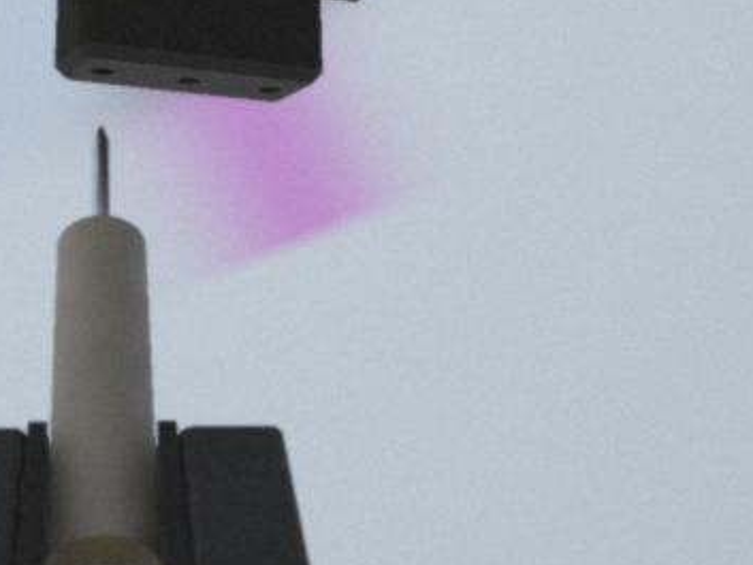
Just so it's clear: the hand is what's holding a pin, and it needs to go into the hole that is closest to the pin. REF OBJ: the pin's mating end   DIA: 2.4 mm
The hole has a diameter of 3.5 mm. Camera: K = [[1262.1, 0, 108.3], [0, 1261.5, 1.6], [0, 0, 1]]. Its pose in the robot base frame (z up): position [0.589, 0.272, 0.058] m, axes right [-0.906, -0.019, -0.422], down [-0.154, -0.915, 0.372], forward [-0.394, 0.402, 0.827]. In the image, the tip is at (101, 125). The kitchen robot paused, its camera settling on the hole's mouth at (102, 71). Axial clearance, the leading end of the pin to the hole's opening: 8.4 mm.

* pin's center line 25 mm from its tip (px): (101, 253)
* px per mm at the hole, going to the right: 6.9
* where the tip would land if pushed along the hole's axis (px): (102, 67)
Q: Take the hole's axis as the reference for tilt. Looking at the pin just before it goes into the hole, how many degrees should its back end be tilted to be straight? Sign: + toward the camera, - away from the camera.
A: -38°
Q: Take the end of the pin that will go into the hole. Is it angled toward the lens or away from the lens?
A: Away from the lens
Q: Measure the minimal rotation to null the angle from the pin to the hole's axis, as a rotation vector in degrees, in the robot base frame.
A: [-35, -2, -14]
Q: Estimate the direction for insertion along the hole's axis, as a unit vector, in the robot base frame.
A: [0.00, 0.99, -0.10]
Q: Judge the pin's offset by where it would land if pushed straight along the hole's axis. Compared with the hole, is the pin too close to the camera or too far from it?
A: Too close
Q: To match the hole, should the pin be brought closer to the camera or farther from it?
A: Farther
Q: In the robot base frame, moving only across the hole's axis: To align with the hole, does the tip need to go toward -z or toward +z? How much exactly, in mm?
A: 2 mm +z
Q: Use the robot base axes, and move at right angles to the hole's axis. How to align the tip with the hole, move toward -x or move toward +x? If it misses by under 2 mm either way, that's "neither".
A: neither
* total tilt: 38 degrees
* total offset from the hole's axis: 2 mm
